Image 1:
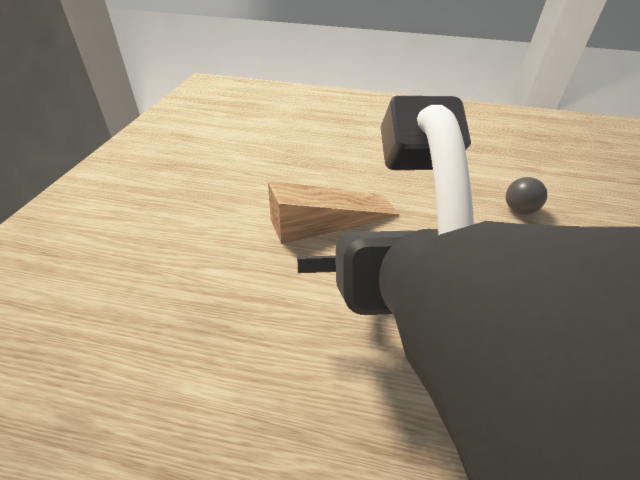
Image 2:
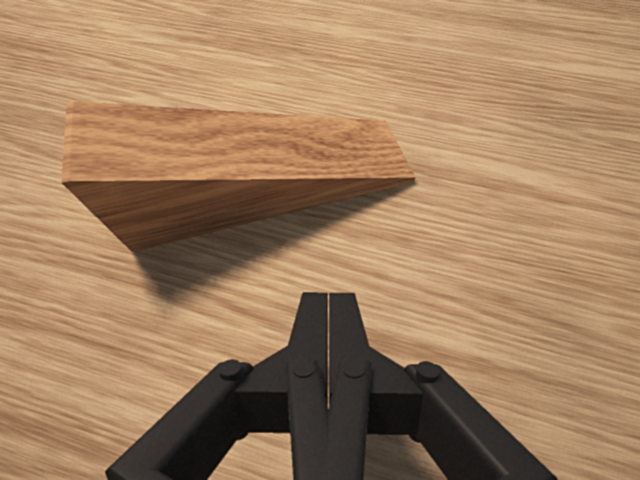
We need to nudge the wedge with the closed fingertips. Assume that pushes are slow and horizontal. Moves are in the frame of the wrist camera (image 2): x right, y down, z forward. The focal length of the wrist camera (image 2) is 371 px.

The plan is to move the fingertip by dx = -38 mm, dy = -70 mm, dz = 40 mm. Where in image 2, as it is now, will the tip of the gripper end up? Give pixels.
[230, 116]

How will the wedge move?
It slides, and turns counterclockwise by about 40° (seen from above).
